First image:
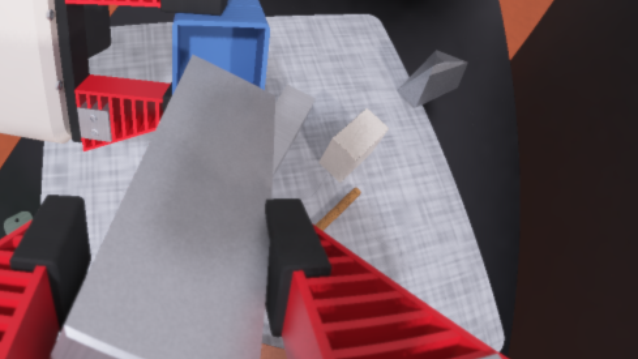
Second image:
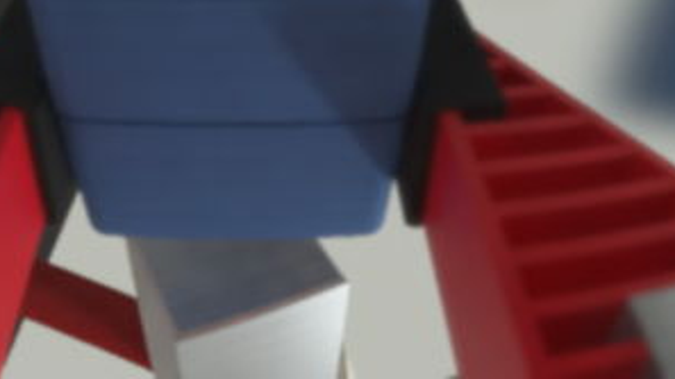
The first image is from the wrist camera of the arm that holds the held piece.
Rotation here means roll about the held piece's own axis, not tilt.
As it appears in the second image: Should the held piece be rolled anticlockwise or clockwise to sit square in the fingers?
Clockwise
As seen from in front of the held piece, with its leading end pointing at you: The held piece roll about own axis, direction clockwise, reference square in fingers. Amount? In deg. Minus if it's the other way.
-23.2
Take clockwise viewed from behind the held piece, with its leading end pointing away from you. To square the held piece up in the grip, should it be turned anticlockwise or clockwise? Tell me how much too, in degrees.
23.2° anticlockwise
